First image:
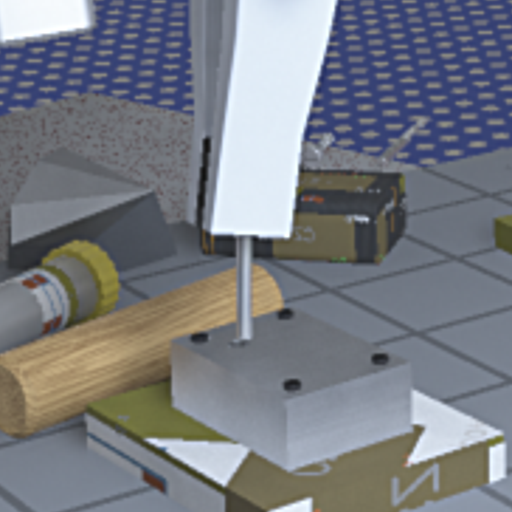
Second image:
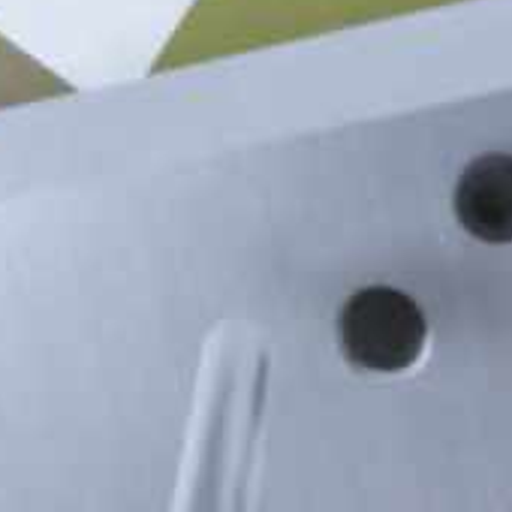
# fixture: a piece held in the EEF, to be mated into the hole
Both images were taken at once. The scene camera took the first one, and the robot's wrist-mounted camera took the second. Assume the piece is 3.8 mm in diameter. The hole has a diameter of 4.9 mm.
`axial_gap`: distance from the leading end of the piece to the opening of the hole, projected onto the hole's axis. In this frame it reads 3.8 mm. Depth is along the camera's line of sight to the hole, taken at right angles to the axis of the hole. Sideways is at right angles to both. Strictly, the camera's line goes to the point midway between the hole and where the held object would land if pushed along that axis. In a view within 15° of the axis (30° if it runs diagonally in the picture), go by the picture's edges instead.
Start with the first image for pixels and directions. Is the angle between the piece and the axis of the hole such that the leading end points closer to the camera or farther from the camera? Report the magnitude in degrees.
11° closer

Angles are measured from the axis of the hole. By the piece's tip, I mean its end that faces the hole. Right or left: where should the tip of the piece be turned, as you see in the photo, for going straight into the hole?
right

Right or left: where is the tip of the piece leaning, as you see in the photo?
left

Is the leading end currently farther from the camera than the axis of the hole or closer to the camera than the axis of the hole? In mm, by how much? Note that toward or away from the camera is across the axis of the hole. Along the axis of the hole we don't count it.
7 mm closer

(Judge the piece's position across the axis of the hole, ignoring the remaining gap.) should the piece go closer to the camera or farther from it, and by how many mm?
farther from the camera, 7 mm
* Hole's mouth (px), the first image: (239, 343)
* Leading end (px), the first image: (243, 338)
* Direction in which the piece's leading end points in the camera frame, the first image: [-0.01, 1.00, 0.02]
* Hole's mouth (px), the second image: (382, 333)
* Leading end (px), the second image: (239, 345)
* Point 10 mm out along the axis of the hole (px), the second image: (347, 444)
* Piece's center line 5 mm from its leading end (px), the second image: (229, 409)
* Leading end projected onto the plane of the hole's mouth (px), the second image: (258, 308)
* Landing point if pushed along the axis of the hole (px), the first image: (244, 353)
